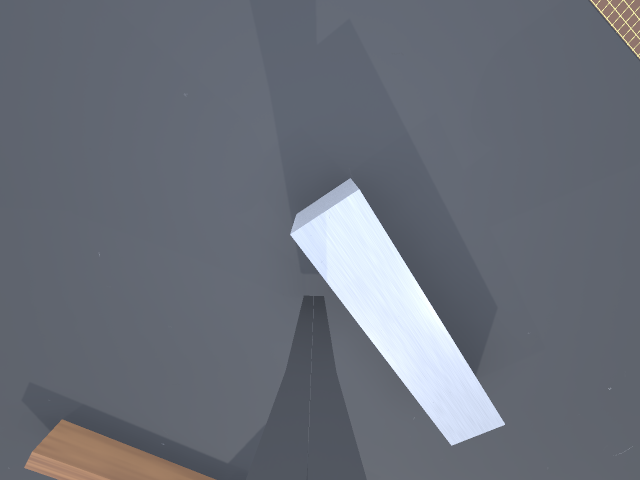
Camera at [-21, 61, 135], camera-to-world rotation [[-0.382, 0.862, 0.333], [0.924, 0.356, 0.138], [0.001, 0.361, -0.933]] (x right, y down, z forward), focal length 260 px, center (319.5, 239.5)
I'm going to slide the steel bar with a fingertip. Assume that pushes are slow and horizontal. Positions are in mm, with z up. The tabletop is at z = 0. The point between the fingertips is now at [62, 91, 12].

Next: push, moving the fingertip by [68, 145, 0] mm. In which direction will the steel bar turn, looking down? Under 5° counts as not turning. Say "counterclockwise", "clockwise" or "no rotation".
no rotation

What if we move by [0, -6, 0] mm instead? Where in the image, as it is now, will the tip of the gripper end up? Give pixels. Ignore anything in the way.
[303, 303]

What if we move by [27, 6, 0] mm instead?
[306, 344]

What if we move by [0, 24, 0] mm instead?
[351, 320]

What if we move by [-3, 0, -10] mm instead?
[315, 293]

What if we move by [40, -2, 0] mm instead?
[286, 356]
